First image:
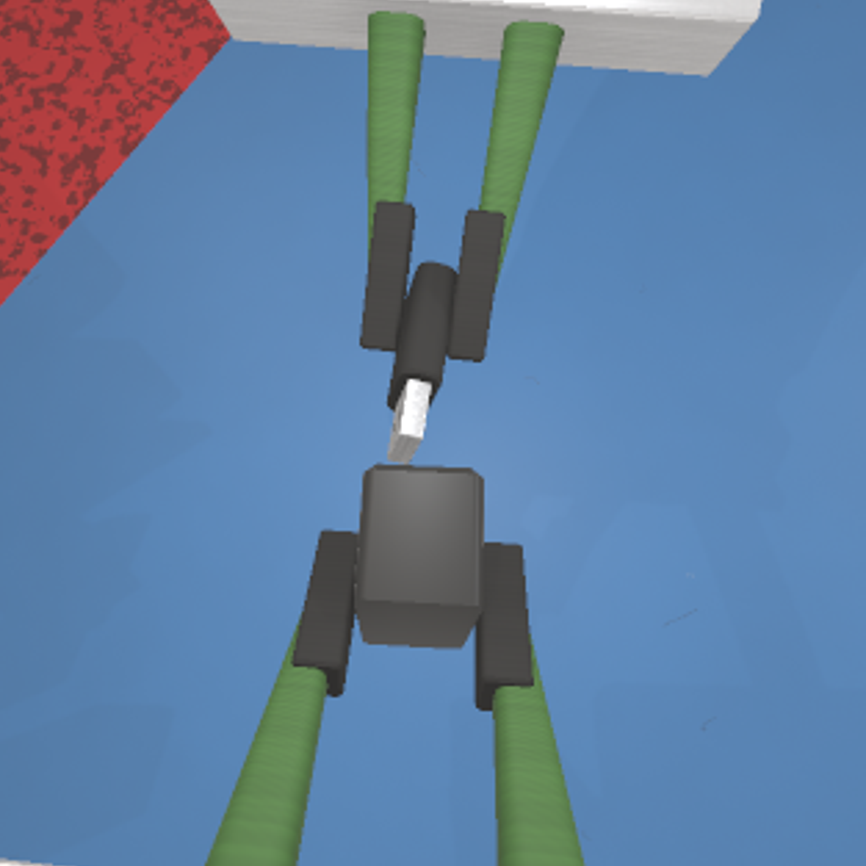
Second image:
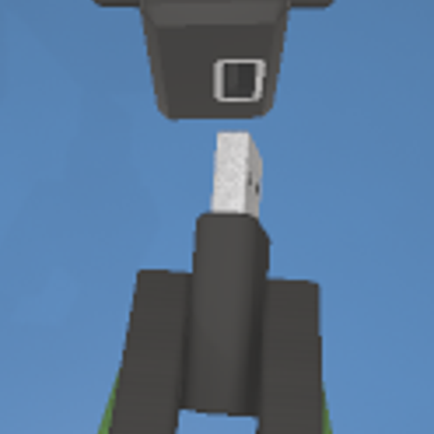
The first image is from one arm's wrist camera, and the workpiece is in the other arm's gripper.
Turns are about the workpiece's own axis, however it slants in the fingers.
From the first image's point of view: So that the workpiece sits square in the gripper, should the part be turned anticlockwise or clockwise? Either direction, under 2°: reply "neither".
Anticlockwise

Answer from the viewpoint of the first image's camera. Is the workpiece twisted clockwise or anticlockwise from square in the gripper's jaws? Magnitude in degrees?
12° clockwise

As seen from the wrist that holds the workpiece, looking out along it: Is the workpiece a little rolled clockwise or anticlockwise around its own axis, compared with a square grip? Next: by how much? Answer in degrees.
12° anticlockwise
